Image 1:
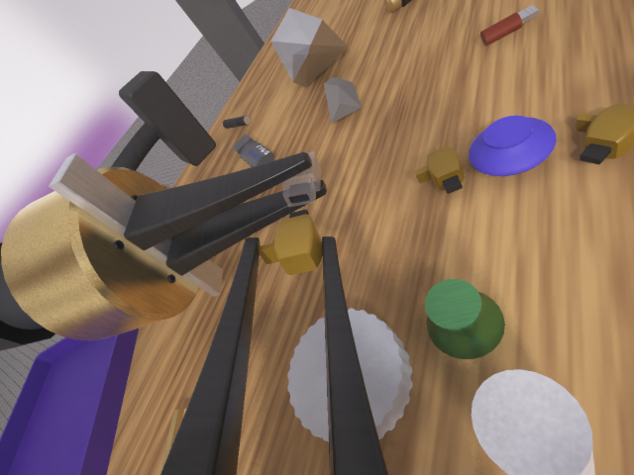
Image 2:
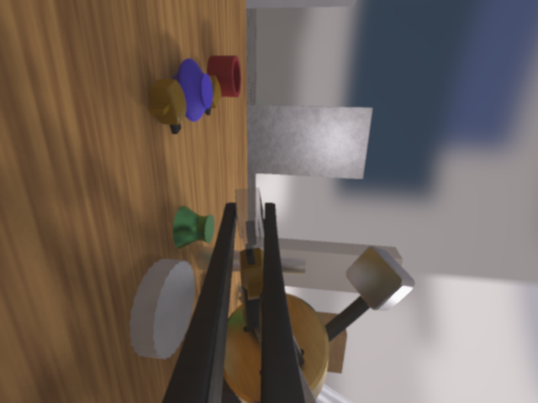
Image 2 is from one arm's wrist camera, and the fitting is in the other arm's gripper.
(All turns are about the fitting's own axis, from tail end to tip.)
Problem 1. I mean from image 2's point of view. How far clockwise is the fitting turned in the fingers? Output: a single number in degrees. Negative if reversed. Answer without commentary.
+17.7
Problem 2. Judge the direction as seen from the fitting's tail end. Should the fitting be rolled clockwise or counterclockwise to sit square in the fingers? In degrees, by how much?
Clockwise, 17.7 deg
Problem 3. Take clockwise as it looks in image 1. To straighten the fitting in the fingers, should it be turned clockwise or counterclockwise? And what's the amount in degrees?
Clockwise, 17.7 deg
